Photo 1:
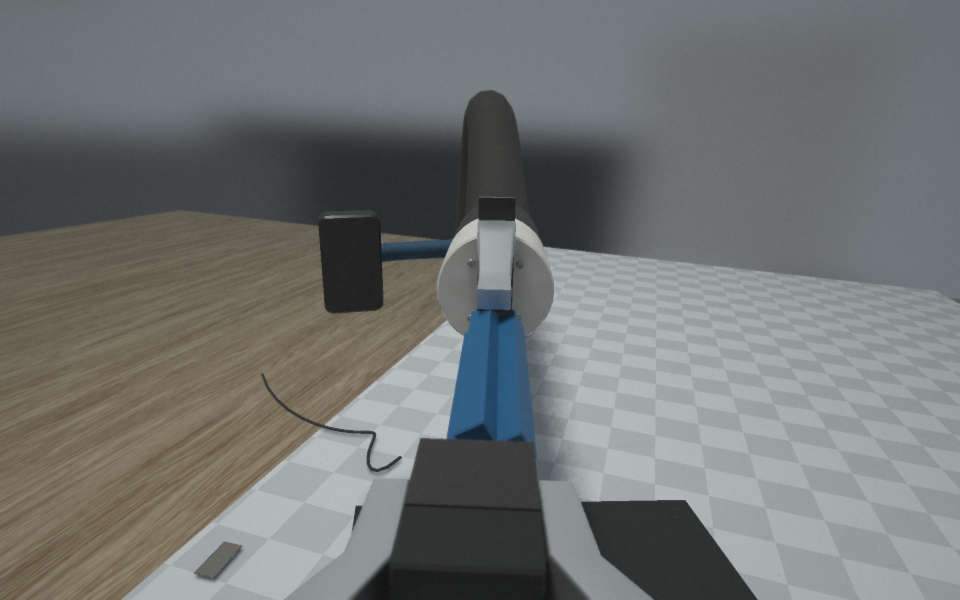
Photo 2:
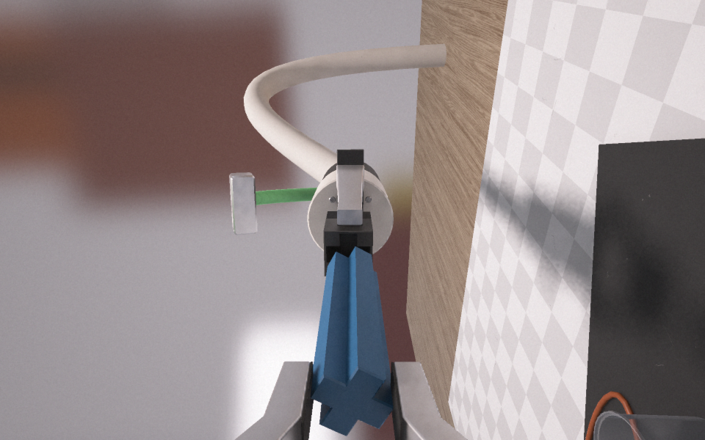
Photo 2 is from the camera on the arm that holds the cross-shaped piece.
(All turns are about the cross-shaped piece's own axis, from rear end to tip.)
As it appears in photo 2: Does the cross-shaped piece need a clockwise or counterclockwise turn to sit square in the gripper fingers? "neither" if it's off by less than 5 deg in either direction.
Counterclockwise
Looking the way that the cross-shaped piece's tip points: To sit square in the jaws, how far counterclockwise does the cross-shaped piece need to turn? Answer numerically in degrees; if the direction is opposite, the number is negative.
29
